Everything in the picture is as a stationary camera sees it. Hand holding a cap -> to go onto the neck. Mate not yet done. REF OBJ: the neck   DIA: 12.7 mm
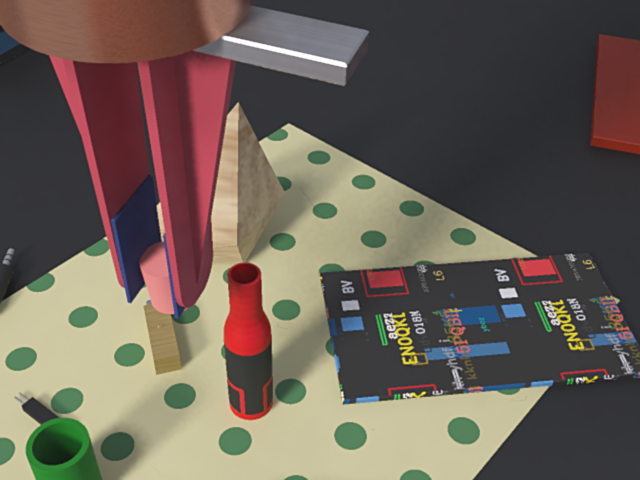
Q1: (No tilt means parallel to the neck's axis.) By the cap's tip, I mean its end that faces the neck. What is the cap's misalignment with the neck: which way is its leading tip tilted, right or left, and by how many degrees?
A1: Right, 5 degrees
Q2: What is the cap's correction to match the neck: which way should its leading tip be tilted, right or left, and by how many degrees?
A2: Left, 5 degrees
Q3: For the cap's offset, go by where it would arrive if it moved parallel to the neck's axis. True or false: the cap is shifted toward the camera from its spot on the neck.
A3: True
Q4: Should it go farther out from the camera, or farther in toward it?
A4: Farther out from the camera, 11.2 mm.
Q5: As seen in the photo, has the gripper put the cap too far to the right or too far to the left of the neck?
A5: It has put it too far to the left.
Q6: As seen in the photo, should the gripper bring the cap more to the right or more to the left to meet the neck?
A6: It should bring it more to the right.
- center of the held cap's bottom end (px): (174, 296)
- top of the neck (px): (244, 273)
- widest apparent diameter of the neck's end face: 34 px
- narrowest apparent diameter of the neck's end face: 24 px
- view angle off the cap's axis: 42 deg
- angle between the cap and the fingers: 5 deg
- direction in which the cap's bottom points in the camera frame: [0.05, 0.69, 0.72]
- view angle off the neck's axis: 45 deg
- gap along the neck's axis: 3.6 mm
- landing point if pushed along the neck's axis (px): (175, 303)
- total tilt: 5 deg
